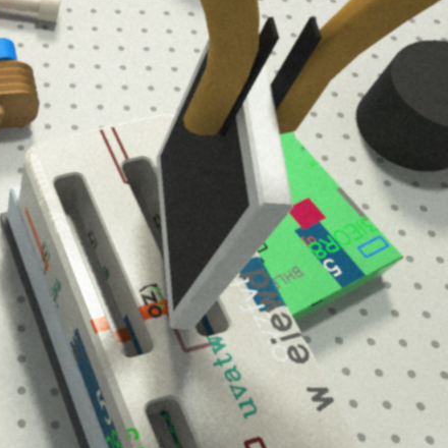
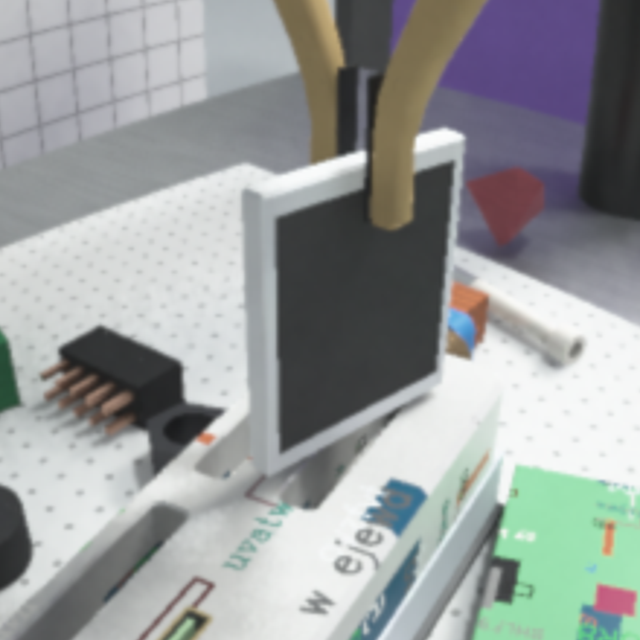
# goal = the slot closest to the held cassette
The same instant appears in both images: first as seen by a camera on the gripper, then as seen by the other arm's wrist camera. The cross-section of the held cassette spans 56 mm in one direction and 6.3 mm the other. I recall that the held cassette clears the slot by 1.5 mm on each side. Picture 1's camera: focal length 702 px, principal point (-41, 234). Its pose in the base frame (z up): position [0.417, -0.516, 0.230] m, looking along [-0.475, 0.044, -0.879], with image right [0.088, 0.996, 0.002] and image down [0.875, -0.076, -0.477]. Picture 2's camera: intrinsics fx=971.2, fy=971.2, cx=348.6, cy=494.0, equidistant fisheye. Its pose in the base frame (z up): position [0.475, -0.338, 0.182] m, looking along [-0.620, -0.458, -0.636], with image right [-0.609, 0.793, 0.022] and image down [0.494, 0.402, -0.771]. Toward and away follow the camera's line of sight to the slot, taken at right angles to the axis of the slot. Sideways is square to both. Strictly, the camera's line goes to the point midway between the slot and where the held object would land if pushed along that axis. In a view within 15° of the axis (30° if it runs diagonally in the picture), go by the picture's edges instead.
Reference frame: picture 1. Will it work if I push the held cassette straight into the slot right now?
Not yet. Twist the held cassette 19.3 deg counterclockwise, as seen from its upper end. Then push it straight in.
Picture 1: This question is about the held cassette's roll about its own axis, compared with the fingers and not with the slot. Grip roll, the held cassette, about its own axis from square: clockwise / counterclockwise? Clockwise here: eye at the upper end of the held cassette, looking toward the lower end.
clockwise
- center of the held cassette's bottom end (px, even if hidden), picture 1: (172, 238)
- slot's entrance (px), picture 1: (172, 240)
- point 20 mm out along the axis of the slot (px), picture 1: (193, 205)
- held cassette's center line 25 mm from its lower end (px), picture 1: (199, 191)
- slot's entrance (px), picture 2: (356, 432)
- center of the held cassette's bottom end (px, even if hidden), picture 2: (352, 422)
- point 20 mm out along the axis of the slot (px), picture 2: (359, 359)
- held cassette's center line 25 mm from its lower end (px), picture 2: (356, 328)
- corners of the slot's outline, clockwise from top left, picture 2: (392, 368), (425, 378), (313, 511), (274, 497)
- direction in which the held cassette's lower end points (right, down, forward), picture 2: [-0.03, 0.77, 0.64]
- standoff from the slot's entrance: 2.7 mm
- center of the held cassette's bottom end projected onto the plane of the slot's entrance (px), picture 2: (352, 432)
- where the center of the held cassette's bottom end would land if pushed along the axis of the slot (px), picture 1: (170, 242)
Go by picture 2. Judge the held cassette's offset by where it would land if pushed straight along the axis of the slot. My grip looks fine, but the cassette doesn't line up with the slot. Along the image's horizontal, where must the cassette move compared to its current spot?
To the right of it.
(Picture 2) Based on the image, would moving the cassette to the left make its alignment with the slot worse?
Yes
